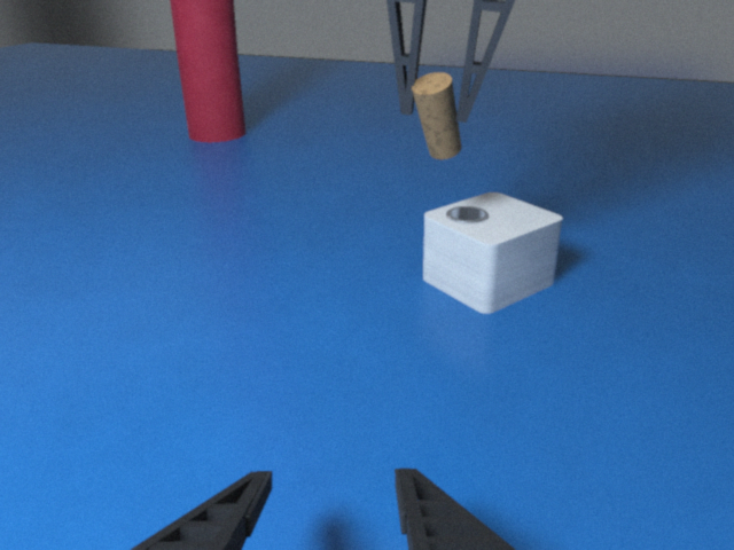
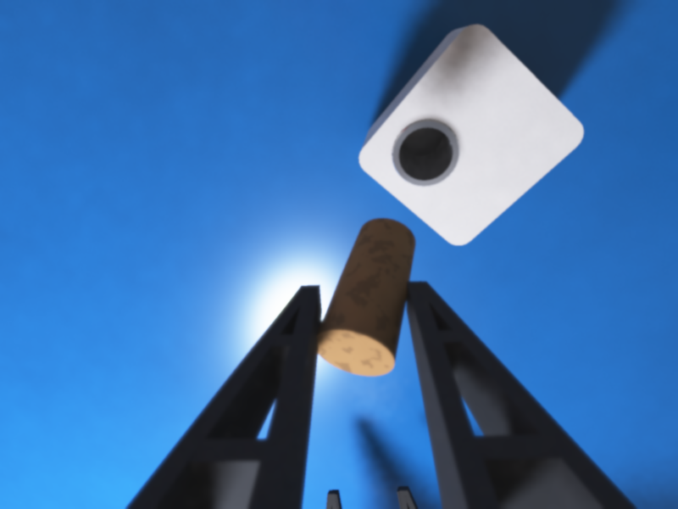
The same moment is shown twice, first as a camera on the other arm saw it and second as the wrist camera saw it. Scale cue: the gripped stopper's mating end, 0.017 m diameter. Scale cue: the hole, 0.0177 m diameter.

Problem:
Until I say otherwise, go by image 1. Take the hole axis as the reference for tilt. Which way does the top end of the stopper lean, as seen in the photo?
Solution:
Left

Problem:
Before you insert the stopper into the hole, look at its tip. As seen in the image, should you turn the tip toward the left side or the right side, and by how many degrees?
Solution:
The left side, 11 degrees

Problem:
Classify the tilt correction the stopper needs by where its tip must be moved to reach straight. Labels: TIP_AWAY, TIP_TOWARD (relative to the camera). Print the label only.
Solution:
TIP_TOWARD

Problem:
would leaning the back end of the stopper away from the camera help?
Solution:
yes

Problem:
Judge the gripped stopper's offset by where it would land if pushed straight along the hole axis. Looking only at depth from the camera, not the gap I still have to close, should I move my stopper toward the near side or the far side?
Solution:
Toward the far side.

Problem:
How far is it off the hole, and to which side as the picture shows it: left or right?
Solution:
12.6 mm to the left

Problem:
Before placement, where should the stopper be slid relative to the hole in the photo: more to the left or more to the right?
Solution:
It should be slid more to the right.
